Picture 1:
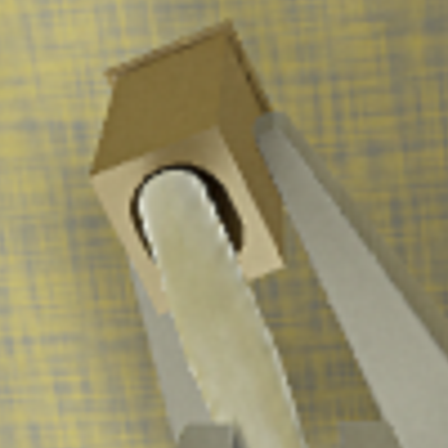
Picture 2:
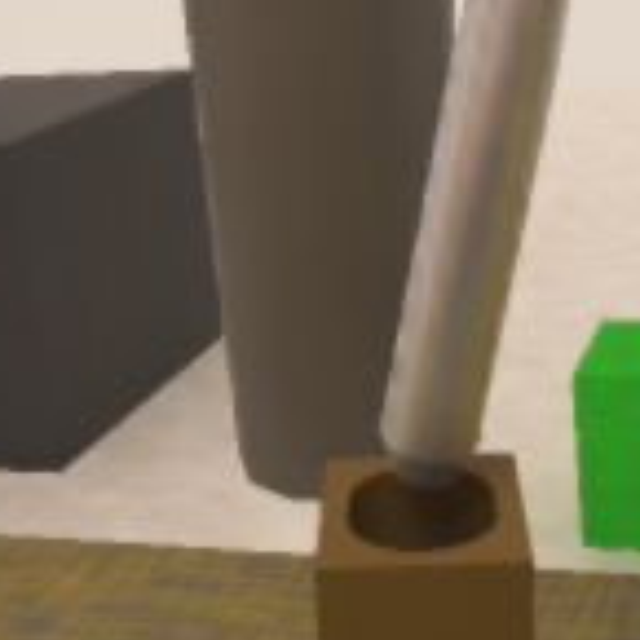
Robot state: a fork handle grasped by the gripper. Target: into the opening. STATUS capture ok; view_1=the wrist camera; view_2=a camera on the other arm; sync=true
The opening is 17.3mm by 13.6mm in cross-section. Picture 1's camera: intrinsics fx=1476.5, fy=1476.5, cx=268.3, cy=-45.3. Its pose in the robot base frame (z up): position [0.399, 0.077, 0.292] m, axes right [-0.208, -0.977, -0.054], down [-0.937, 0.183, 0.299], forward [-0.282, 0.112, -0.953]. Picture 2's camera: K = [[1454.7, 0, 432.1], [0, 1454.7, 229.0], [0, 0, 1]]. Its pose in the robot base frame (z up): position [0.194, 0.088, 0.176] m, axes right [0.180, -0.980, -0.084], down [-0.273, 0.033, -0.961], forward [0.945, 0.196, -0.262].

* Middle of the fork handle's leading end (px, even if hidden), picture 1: (174, 201)
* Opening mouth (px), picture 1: (187, 222)
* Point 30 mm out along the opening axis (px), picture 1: (173, 343)
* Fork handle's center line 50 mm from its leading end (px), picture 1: (251, 406)
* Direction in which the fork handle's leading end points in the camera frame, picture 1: [-0.21, -0.25, 0.95]
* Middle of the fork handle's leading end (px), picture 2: (421, 468)
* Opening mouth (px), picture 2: (422, 506)
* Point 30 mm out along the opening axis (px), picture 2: (411, 186)
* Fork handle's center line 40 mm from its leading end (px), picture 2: (506, 54)
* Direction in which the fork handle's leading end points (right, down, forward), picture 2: [-0.18, 0.93, 0.31]
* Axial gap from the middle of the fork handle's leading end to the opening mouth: 2 mm
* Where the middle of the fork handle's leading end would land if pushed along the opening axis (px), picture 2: (422, 486)
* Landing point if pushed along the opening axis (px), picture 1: (174, 196)
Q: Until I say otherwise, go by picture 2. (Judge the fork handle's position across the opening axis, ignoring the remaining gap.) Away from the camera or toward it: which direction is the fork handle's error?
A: Away from the camera.
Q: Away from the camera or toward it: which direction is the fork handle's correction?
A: Toward the camera.
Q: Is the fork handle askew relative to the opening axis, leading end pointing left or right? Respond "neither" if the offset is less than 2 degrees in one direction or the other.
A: Left
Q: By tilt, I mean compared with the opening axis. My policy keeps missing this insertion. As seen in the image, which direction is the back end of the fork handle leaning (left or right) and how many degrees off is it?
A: Right, 12 degrees
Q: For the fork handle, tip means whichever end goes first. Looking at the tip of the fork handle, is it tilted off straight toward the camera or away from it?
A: Away
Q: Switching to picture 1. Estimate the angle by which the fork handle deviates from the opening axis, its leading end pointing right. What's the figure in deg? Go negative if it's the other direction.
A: -12
